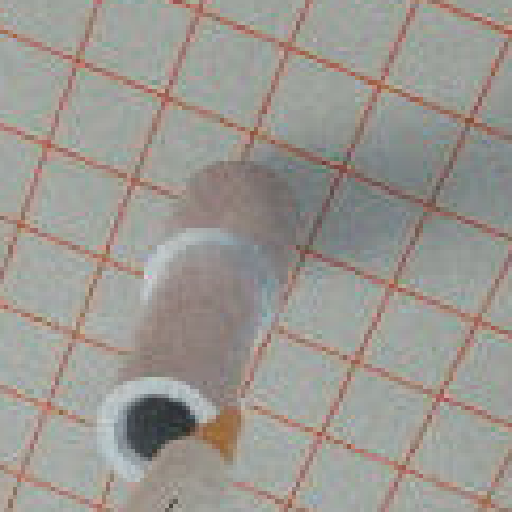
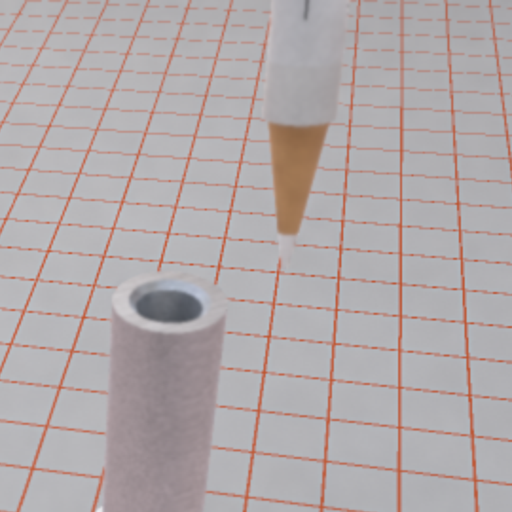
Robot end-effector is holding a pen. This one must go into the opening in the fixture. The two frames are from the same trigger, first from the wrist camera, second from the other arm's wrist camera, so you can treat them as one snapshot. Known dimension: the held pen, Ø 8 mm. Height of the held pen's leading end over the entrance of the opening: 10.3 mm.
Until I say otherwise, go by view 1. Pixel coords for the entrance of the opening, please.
[159, 434]
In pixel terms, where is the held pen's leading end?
[245, 399]
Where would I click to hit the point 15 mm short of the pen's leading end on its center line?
[202, 461]
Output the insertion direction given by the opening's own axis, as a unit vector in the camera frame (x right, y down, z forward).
[0.17, -0.44, 0.88]
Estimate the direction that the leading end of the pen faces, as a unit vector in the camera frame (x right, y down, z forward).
[0.33, -0.41, 0.85]
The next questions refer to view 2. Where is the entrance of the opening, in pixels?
[169, 301]
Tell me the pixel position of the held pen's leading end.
[284, 268]
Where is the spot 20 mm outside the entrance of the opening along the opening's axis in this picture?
[181, 158]
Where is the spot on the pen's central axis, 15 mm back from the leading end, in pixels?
[296, 142]
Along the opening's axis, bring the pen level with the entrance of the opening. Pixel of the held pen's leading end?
[273, 340]
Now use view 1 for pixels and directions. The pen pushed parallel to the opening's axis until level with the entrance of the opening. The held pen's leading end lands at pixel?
[257, 357]
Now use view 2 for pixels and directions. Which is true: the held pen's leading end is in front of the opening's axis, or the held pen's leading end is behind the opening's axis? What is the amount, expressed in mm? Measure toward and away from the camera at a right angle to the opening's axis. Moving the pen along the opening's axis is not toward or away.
7.3 mm in front
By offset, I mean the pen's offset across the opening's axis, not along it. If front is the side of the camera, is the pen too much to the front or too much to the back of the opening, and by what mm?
Too much to the front, 7.3 mm.
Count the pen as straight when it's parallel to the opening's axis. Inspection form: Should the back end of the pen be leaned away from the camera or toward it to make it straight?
The back end should be leaned 9° toward the camera.
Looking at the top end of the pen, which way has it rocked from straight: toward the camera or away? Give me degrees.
Away from the camera, 9°
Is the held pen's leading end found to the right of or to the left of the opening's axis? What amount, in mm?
13.5 mm right
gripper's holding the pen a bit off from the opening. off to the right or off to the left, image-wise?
to the right
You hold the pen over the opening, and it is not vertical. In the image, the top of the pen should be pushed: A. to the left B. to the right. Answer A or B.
B
